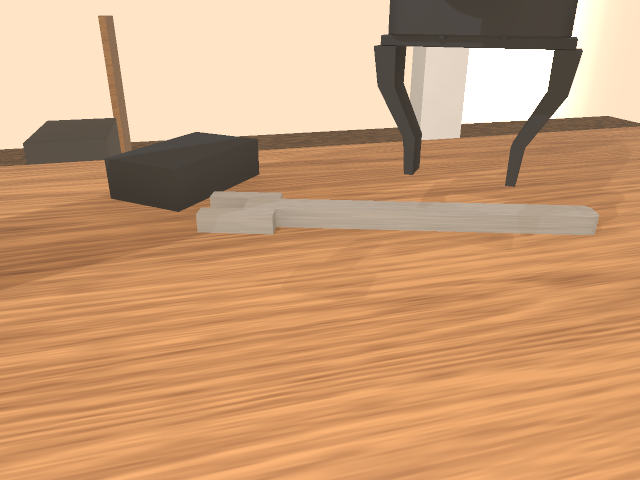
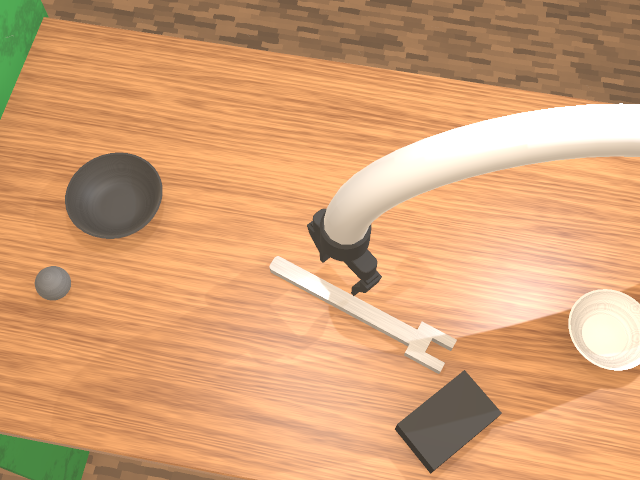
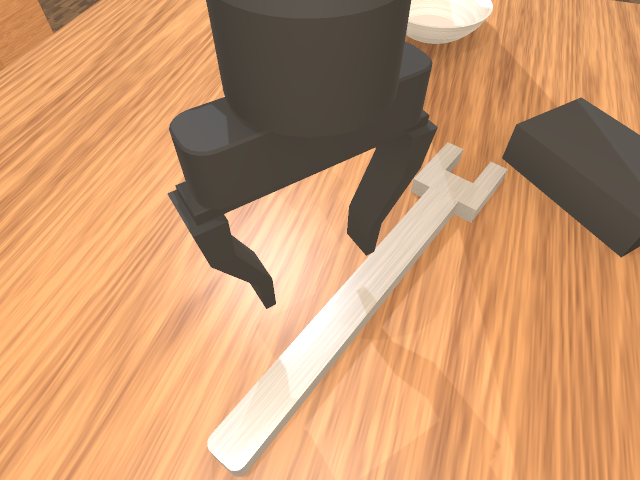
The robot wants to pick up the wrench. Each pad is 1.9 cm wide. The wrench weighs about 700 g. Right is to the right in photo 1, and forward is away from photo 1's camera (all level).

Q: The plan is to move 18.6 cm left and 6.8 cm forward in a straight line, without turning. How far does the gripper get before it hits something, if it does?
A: All the way
